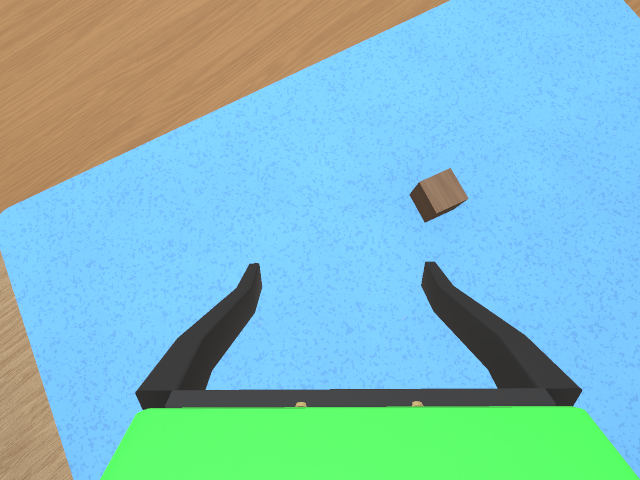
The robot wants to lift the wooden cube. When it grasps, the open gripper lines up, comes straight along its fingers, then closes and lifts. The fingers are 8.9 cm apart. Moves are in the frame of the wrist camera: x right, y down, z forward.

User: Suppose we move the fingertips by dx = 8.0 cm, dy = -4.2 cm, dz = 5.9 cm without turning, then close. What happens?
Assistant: It's held firmly, and lifts cleanly.
